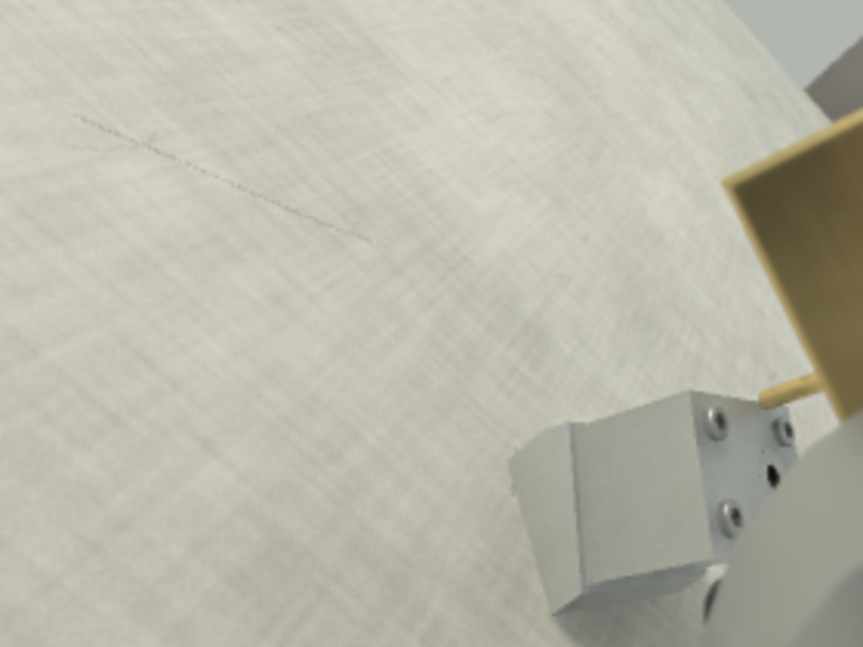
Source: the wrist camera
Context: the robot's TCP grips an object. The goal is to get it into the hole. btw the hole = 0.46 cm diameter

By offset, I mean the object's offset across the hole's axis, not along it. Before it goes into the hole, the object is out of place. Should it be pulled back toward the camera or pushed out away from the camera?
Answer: Pulled back
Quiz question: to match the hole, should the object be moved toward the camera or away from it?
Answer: Toward it
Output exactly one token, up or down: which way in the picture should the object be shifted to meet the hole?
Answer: down
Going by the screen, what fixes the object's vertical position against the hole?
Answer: Bring it lower
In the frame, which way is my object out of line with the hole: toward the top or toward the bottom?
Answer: top
